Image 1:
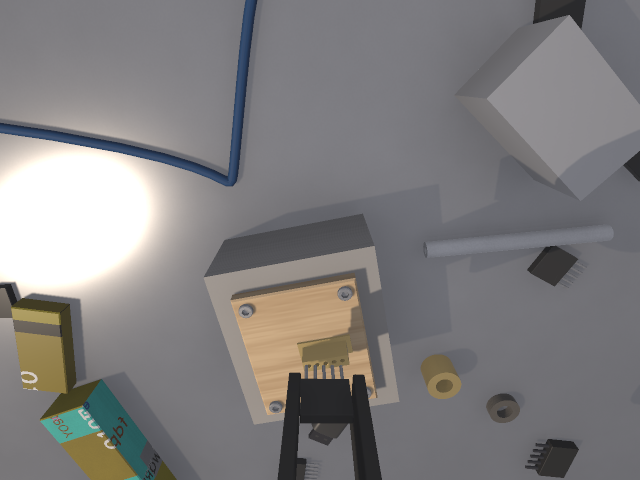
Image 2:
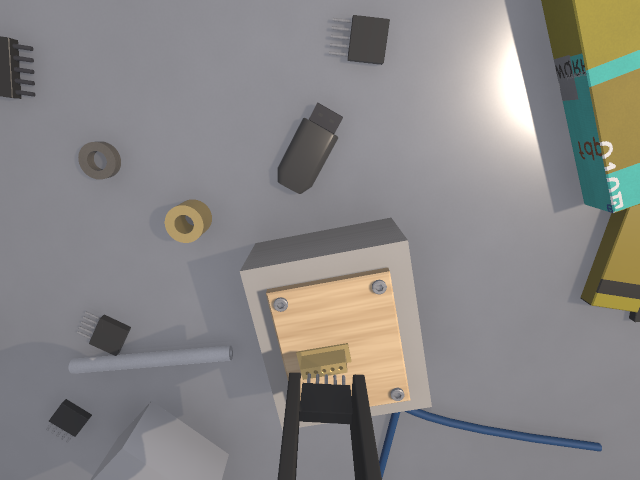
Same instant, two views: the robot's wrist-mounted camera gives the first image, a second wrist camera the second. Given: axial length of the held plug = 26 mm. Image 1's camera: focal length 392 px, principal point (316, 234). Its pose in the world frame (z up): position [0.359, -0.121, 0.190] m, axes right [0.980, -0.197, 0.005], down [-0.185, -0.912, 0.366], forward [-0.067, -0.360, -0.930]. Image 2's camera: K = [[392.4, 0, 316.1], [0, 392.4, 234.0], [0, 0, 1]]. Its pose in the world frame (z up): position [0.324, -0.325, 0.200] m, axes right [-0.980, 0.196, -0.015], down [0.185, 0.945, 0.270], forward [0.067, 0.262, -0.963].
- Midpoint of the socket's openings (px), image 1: (325, 363)
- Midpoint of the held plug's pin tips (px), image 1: (323, 366)
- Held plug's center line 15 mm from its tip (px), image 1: (325, 395)
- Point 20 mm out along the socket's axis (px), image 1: (327, 400)
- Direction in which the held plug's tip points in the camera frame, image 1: [-0.03, -0.41, 0.91]
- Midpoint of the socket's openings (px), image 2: (324, 371)
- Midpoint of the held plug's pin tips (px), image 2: (326, 375)
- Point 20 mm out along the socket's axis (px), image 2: (324, 404)
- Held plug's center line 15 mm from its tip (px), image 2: (325, 398)
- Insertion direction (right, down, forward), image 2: [0.02, -0.27, 0.96]
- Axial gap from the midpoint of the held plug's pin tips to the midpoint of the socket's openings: 2.2 mm
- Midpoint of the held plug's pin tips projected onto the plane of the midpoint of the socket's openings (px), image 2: (326, 372)
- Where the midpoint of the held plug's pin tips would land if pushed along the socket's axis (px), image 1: (323, 362)
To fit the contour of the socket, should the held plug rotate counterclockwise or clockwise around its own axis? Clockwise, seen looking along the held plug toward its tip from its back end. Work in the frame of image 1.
Counterclockwise
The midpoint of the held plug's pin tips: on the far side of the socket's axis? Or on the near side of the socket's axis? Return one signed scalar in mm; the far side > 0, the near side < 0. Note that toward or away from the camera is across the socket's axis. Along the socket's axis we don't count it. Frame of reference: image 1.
-0.6
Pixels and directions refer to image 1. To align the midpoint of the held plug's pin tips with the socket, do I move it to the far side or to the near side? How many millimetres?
0.6 mm to the far side
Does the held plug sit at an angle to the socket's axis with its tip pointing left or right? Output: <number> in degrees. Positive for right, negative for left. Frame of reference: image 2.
1
